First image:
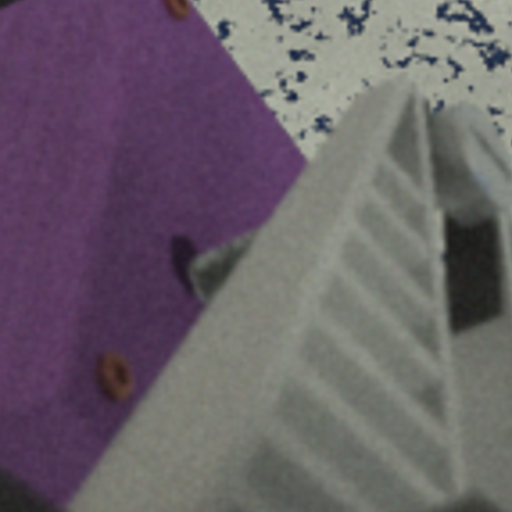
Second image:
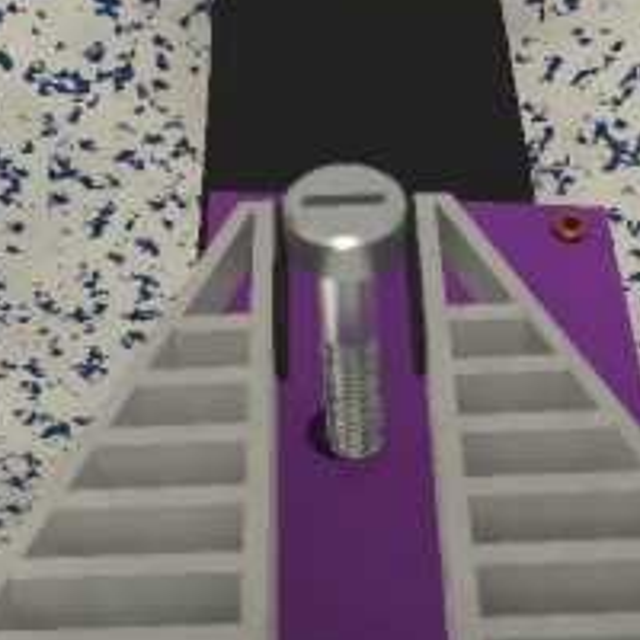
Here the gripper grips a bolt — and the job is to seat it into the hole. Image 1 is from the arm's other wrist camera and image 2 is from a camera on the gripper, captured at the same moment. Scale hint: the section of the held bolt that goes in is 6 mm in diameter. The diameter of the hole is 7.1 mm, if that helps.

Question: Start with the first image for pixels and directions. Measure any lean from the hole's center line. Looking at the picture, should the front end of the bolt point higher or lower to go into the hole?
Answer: higher
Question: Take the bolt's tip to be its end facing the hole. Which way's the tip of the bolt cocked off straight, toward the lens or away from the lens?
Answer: Away
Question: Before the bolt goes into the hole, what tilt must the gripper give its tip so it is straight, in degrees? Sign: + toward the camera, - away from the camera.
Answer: +4°
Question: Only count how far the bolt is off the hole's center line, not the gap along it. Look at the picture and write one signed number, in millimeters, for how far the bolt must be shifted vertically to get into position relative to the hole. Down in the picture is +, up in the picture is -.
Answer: -2.5 mm
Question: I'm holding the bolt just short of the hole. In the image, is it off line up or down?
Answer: down
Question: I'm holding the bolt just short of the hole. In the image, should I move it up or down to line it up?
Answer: up
